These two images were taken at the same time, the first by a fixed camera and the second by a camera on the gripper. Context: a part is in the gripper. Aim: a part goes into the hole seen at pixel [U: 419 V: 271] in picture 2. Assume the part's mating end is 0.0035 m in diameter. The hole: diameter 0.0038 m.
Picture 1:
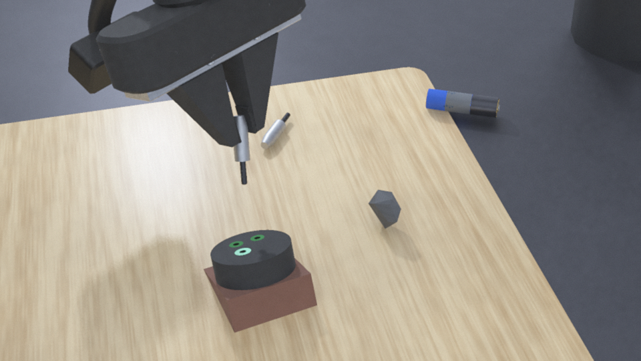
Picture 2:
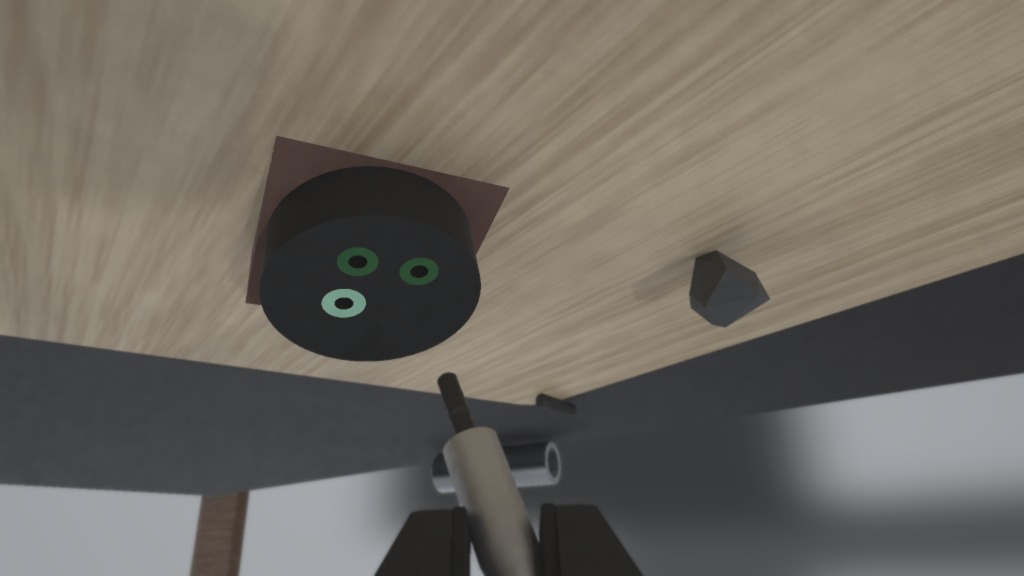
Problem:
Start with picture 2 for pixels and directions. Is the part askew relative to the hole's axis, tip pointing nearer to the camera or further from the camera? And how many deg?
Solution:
2° further

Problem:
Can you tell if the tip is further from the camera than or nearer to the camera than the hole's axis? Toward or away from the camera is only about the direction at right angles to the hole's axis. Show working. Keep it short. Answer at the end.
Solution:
Picture 2: tip at [446, 376], hole at [419, 271]
Picture 1: tip at [244, 184], hole at [257, 237]
Let g be the gap along the axis, d the offset away from picture 2's camera, and s the offset to the right in picture 2
s ≈ 2.7 mm
In picture 2 it looks 18.6 mm out along the axis: 0.72 g + 0.7 d - 0.01 s = 18.6
In picture 1 it looks 31.4 mm out along the axis: 0.93 g - 0.31 d + 0.22 s = 31.4
Solving: g = 31.3 mm, d = -5.6 mm
=> nearer

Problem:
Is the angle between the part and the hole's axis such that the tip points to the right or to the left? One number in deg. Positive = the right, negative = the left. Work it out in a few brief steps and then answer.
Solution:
Tip at [446, 376]
30 mm back along its center line: [503, 538]
If it were straight, that would be at [468, 550]
The difference has a component of 35.8 px to the right
At about 7.07 px/mm, that's 35.8 / 7.07 = 5.1 mm
Its back end leans asin(5.1 / 30) = 10° that way, so its tip points to the left
=> -10
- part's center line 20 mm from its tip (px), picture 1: [241, 149]
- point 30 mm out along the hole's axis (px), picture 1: [247, 189]
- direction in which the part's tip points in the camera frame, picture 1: [0.06, 0.98, 0.19]
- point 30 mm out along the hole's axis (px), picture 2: [432, 390]
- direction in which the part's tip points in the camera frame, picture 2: [-0.34, -0.67, 0.66]
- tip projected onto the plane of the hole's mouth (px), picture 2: [429, 250]
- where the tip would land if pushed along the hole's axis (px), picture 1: [254, 234]

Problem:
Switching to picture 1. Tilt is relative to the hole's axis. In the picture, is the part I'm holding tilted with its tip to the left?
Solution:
Yes

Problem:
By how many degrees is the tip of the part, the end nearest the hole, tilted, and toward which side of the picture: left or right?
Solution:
6° to the left

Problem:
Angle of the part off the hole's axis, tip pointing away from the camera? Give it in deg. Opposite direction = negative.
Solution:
-8

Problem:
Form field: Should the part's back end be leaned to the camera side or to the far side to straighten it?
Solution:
The back end should be leaned 8° to the camera side.
